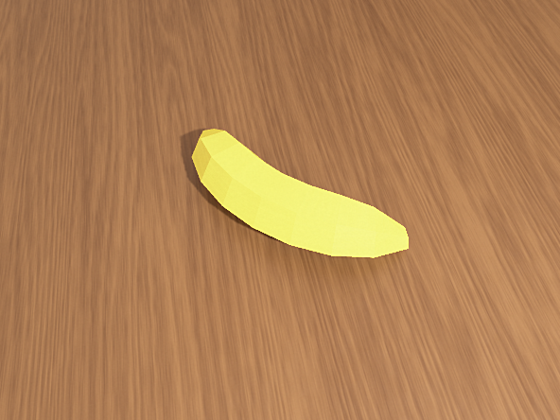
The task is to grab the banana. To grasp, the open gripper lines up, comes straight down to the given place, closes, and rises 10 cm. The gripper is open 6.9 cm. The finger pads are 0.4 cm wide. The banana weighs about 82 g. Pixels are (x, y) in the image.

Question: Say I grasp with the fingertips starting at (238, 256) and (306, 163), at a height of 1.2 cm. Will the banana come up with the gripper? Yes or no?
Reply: Yes
